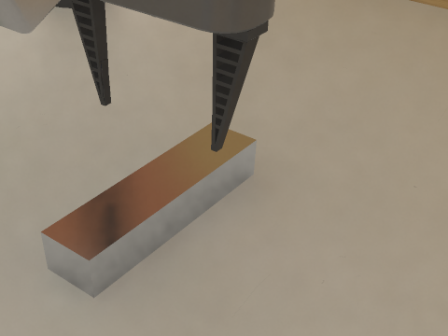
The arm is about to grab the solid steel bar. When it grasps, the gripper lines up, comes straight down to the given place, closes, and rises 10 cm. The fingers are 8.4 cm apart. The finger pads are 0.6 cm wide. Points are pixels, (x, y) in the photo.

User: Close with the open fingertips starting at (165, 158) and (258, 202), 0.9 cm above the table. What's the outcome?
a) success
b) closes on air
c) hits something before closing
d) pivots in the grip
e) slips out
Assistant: d
